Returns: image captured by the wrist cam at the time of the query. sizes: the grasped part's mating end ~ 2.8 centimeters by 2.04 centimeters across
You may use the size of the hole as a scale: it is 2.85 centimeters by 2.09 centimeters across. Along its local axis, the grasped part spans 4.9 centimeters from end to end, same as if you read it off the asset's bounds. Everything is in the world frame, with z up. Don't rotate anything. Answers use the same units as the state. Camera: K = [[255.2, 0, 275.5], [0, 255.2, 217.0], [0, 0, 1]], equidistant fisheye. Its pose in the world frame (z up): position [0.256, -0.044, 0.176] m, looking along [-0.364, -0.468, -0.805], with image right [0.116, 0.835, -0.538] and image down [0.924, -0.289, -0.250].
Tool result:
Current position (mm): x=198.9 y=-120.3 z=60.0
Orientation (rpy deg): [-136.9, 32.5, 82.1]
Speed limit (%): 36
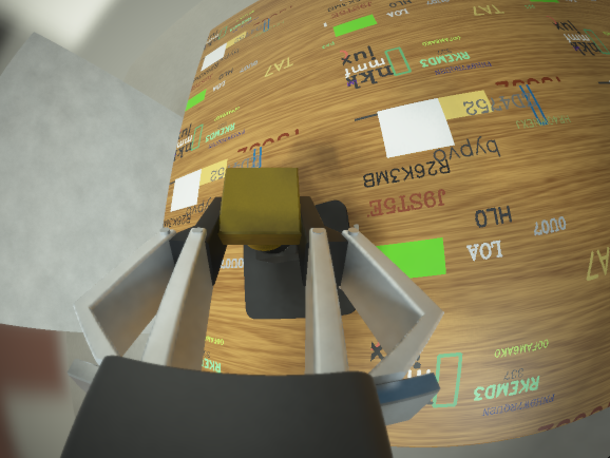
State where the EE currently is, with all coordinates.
x=198.9 y=-120.3 z=60.0

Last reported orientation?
[-136.9, 32.5, 82.1]

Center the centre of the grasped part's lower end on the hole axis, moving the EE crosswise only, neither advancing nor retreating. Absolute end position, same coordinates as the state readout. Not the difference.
x=198.0 y=-120.8 z=60.0
